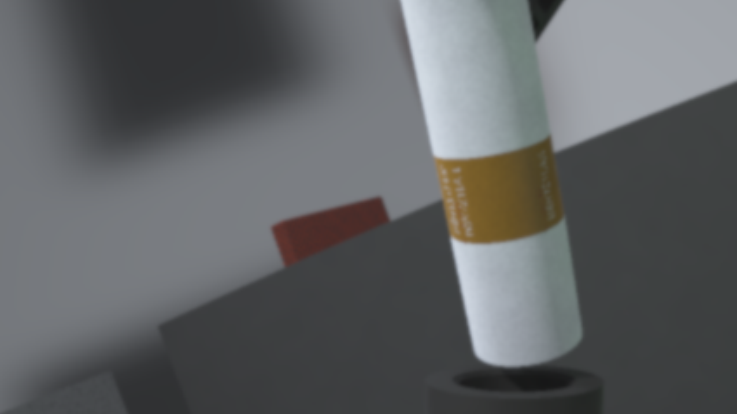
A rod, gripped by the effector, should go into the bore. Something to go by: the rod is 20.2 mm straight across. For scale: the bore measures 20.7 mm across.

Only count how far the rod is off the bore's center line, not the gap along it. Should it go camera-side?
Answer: Yes.
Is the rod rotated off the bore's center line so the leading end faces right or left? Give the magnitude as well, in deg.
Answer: right, 10°
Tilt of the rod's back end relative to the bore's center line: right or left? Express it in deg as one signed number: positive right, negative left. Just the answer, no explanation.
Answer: -10
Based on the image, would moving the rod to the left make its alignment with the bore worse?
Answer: No
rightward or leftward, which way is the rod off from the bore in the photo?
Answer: rightward
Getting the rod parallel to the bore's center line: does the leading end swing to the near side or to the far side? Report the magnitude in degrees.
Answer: near side, 18°
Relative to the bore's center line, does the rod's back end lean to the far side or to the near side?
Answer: near side
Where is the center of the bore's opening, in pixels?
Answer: [514, 379]
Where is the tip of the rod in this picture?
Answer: [528, 339]
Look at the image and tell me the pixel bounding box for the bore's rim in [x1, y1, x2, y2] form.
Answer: [456, 369, 571, 391]
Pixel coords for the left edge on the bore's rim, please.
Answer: [457, 378]
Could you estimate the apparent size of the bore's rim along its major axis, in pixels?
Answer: 115 px
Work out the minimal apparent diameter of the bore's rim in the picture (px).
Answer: 22 px
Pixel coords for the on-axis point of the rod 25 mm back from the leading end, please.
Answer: [505, 212]
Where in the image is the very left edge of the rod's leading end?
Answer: [474, 347]
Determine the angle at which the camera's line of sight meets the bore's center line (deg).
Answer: 79°
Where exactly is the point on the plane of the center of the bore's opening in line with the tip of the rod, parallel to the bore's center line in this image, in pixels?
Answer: [527, 373]
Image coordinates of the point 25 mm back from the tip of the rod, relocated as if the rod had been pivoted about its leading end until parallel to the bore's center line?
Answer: [529, 204]
